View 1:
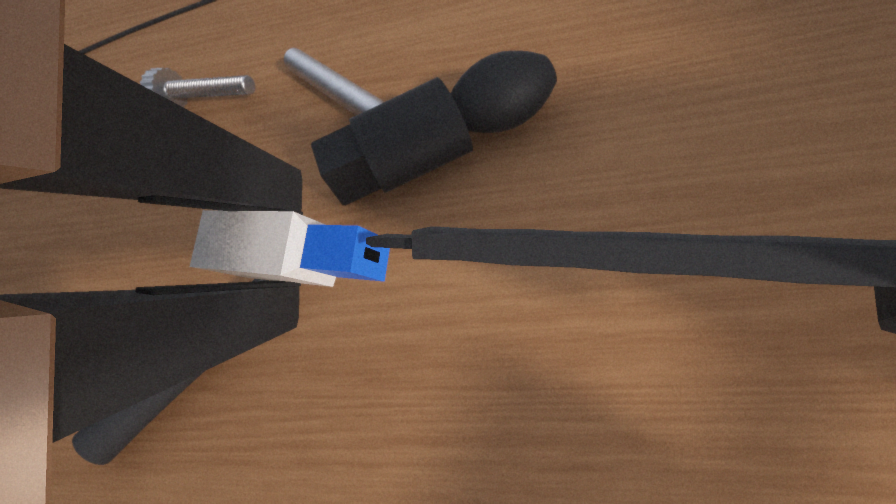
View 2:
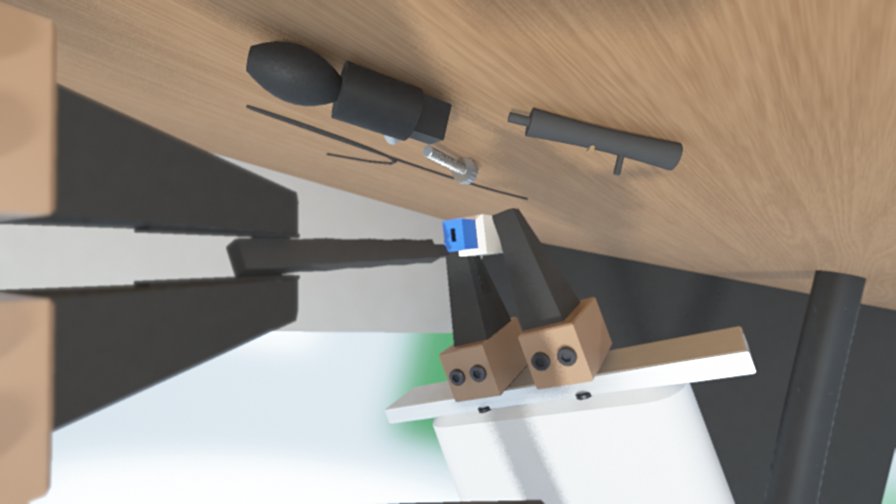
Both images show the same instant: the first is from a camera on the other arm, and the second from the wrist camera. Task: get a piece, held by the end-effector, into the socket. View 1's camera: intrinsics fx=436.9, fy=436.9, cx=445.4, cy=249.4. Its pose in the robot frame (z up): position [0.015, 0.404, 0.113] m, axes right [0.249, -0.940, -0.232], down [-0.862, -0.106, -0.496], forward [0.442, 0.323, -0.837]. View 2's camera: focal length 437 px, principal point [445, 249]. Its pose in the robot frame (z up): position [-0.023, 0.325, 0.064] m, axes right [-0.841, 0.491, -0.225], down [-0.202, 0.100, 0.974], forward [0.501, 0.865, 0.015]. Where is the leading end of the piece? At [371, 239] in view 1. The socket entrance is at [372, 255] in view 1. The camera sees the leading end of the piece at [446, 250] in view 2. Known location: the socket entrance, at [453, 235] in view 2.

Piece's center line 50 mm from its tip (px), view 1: [843, 260]
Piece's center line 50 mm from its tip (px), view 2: [311, 255]
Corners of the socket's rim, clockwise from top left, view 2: [450, 228], [455, 227], [456, 241], [451, 242]
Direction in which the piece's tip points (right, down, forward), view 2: [0.51, -0.02, 0.86]
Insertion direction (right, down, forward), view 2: [0.51, -0.01, 0.86]
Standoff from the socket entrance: 2.5 mm
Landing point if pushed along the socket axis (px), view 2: [450, 250]
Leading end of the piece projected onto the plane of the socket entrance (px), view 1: [356, 239]

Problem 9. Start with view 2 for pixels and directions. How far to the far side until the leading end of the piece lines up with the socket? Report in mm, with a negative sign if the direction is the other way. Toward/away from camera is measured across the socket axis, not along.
-0.8

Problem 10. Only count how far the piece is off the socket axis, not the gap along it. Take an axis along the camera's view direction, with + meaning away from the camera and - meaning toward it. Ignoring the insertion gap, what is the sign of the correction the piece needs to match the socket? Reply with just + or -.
-

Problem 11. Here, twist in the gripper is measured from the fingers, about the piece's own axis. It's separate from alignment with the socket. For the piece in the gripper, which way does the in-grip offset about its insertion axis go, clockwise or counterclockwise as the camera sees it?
counterclockwise

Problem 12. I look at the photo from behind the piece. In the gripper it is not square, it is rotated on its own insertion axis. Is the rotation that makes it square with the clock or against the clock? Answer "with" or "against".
with

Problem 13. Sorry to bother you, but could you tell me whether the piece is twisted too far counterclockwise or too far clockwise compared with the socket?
Counterclockwise

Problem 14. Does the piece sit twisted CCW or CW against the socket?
It sits twisted 20° CCW.

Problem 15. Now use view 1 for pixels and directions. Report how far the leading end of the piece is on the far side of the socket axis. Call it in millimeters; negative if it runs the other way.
-4.0

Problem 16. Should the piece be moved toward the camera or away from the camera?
away from the camera
